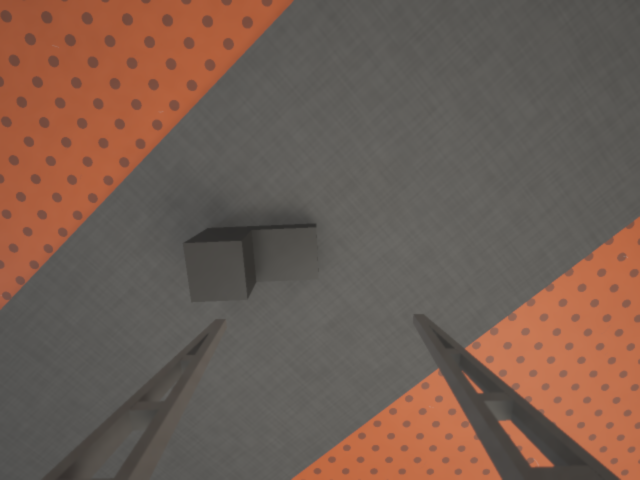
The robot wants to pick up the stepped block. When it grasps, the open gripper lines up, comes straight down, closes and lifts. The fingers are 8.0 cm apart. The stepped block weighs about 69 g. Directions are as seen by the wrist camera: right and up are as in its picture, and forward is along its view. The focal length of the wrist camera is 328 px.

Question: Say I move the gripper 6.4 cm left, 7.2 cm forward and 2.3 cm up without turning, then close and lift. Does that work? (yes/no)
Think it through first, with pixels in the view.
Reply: Open fingertips: (158, 259) and (282, 256)
Their height above the table: 2.2 cm
Way in: clear.
The fingers overlap it by 2.3 cm from their tips.
Width at the pads: 3.2 cm
Once gripped, the pads press on it head-on.
Weight: about 69 g
Center of mass: (244, 258), 1.0 cm horizontally from the middle of where it's gripped
The pads can hold that.
Answer: yes

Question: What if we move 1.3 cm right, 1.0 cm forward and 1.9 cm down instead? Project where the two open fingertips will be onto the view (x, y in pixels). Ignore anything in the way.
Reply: (261, 359) and (435, 355)
